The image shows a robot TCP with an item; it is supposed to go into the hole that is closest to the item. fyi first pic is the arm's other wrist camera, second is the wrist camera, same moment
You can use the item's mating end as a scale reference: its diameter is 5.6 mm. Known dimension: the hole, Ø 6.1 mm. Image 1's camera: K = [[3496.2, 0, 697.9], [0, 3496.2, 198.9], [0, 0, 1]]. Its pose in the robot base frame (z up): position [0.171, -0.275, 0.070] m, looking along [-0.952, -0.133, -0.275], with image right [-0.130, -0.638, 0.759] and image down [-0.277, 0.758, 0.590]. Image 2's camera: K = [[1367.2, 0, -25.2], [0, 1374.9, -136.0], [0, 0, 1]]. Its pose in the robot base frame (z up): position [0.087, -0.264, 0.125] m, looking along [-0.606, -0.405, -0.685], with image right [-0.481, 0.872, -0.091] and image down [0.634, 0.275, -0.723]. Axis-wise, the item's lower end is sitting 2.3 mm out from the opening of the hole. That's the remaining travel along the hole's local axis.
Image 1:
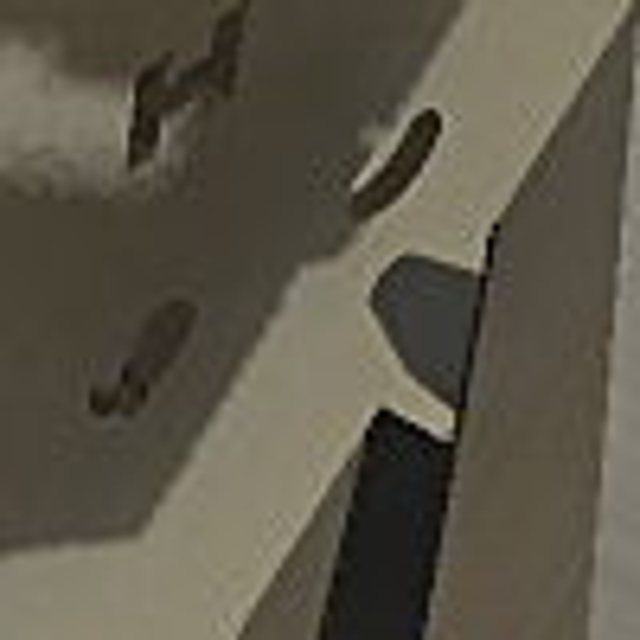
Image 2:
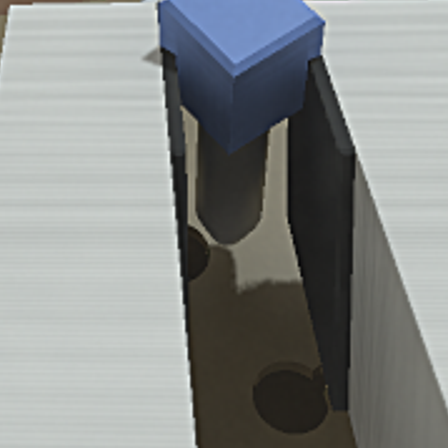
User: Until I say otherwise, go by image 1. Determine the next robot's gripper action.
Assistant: Move the item 3.9 mm toward the top of the picture and 2.3 mm nearer to the camera. Then guide it straight in.
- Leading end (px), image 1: [391, 279]
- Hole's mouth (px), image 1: [394, 166]
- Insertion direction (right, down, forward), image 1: [-0.76, -0.59, 0.28]
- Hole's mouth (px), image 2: [174, 251]
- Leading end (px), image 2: [227, 229]
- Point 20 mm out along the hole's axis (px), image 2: [176, 113]
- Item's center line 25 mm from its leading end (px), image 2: [239, 44]
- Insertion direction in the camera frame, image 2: [0.09, 0.72, 0.68]
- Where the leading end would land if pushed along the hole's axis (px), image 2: [226, 244]
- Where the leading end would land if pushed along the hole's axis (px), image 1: [352, 247]
